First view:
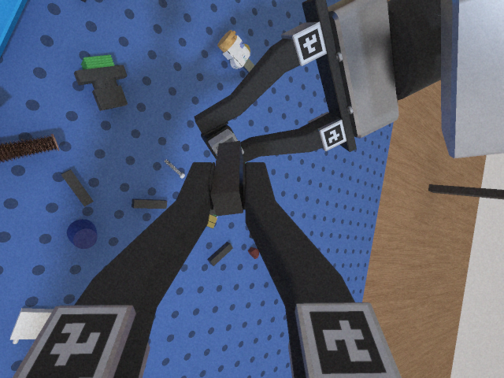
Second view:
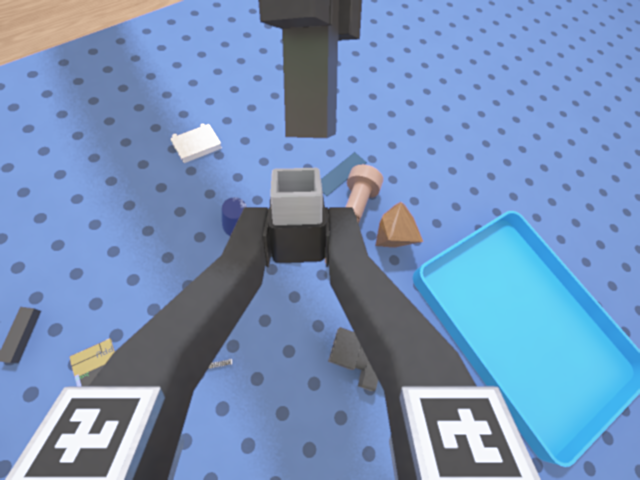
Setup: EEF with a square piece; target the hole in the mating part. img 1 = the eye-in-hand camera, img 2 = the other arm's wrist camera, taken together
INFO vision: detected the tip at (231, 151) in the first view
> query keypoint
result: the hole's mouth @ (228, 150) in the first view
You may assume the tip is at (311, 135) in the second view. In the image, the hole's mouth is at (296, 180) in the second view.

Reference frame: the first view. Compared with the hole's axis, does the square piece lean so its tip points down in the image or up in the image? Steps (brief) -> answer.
Tip at (231, 151)
30 mm back along its center line: (228, 183)
If it were straight, that would be at (250, 172)
The difference has a component of 9.3 px down in the image
At about 2.06 px/mm, that's 9.3 / 2.06 = 4.5 mm
Its tail end leans asin(4.5 / 30) = 9° that way, so its tip points up in the image
=> up
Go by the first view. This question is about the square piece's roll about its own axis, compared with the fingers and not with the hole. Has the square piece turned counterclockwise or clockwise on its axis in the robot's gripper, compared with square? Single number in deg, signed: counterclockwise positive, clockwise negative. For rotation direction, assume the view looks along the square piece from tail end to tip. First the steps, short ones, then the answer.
Across its tip, its midline runs from (220, 153) to (241, 150)
Square in the fingers, that would run from (220, 151) to (241, 151)
So it's rolled about 9° counterclockwise
=> +9
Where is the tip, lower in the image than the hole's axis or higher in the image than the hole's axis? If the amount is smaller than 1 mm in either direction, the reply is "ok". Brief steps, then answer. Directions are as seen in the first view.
Tip at (231, 151), hole at (228, 150)
Gap along the axis ≈ 14.2 mm
Pushed straight in, it lands at (224, 143)
Its miss has a component of 6.6 px up in the image
Scale that way ≈ 1.65 px/mm
Offset = 6.6 / 1.65 = 4.0 mm
=> higher
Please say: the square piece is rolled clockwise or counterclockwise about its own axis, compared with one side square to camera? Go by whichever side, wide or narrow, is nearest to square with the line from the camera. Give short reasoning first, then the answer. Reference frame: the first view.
Across its tip, its midline runs from (220, 153) to (241, 150)
Square to the camera, that would run from (220, 150) to (241, 152)
So it's rolled about 14° counterclockwise
=> counterclockwise
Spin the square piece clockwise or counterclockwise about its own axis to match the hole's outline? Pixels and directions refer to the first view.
counterclockwise
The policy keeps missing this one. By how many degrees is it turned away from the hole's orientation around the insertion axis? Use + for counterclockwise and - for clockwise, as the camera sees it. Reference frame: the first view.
-18°
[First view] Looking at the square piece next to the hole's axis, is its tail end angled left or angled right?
left
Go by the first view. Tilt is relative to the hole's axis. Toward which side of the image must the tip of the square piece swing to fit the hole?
Left
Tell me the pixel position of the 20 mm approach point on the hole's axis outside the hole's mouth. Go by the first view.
(239, 161)
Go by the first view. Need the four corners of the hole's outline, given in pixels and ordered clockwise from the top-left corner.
(215, 147), (232, 136), (241, 152), (225, 163)
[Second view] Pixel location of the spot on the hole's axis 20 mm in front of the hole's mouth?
(293, 115)
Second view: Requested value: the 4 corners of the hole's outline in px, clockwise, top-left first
(277, 170), (314, 169), (316, 191), (276, 192)
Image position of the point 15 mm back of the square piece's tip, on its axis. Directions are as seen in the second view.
(311, 75)
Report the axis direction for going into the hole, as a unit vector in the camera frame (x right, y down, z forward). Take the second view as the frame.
[-0.01, 0.73, 0.68]
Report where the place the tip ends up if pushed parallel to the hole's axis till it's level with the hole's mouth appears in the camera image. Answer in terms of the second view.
(311, 179)
